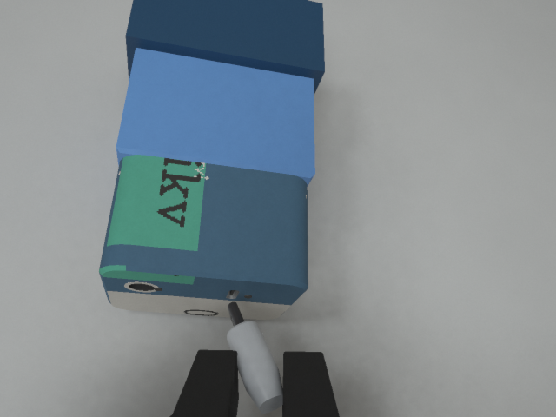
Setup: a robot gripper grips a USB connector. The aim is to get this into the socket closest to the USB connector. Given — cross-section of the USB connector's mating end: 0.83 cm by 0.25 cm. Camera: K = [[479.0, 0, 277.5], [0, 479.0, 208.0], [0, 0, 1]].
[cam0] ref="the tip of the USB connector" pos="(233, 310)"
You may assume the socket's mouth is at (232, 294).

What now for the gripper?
Swing the USB connector's tail end 22.2° left and 20.3° to the far side, pivoting on its tip. Turn it 13.2° clockwise, as seen from its tail end. Move the USB connector 3.4 mm to the far side. Then guide it straight in.
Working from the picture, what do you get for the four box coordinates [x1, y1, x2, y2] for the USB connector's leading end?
[227, 301, 239, 319]
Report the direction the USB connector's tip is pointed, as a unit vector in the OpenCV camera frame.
[-0.39, -0.66, 0.64]
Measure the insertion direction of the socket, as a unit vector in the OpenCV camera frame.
[0.02, -0.90, 0.44]
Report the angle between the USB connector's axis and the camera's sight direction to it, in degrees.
58.6°
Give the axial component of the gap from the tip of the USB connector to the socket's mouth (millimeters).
5.1 mm
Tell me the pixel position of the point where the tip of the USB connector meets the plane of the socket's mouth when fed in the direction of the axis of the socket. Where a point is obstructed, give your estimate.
(234, 291)
